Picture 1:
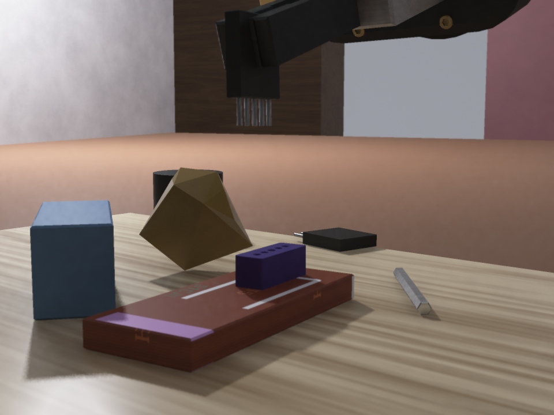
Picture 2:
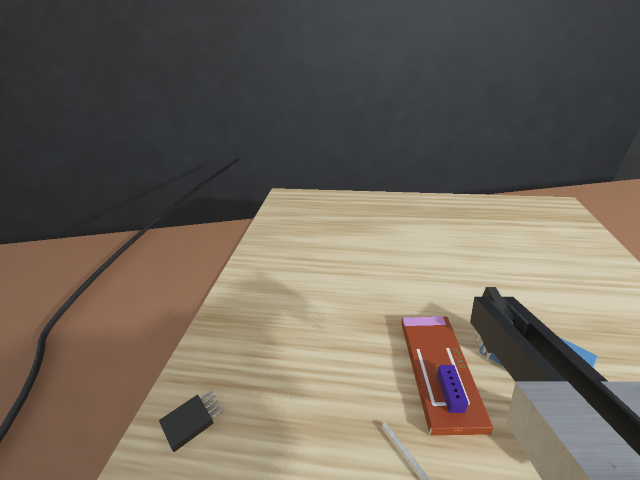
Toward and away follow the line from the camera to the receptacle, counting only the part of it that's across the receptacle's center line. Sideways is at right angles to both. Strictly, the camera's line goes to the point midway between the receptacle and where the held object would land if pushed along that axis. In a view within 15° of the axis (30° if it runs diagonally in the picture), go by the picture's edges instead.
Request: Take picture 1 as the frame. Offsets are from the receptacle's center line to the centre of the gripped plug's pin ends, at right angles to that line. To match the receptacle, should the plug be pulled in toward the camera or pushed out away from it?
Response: Pulled in
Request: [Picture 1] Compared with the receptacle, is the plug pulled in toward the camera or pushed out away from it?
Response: Pushed out
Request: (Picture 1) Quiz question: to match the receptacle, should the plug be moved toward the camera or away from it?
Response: Toward it
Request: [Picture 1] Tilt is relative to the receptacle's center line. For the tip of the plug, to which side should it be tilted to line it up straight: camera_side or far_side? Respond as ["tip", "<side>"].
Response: ["tip", "far_side"]
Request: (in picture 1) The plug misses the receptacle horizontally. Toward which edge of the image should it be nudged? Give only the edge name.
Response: right
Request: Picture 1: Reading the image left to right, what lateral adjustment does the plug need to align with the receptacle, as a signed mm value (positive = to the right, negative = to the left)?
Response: +4.5 mm
